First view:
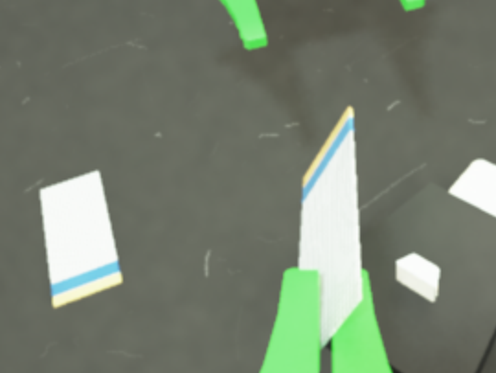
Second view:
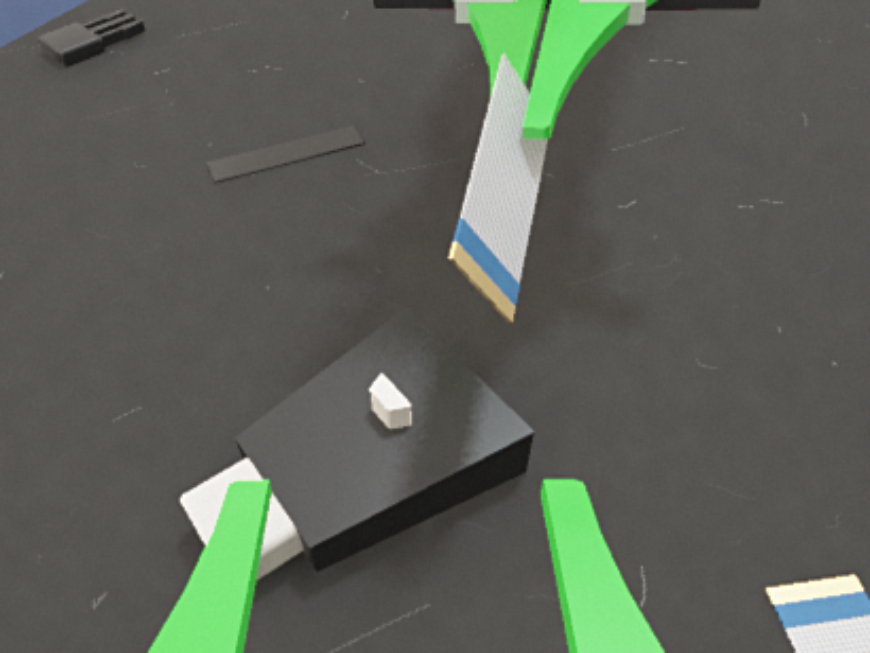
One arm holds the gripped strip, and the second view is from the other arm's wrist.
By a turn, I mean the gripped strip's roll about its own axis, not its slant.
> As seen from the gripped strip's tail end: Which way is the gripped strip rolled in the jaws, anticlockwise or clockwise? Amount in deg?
28 degrees clockwise

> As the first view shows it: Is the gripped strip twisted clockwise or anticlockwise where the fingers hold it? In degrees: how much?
28 degrees clockwise

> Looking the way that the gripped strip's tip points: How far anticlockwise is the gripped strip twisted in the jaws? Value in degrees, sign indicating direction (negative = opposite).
-28

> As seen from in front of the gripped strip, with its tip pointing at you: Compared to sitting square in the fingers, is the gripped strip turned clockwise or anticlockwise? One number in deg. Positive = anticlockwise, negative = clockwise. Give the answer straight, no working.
28
